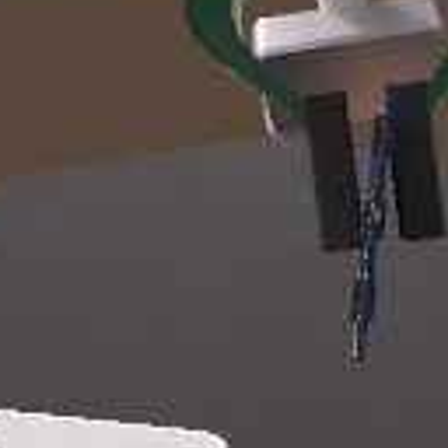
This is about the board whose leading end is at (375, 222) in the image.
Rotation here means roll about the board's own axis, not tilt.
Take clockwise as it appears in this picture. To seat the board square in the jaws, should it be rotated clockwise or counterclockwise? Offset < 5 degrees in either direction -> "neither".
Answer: counterclockwise
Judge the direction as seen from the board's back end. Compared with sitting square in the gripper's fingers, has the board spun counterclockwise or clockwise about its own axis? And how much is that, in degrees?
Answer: counterclockwise, 15 degrees
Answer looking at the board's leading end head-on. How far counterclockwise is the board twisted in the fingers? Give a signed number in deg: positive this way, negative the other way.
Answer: -15
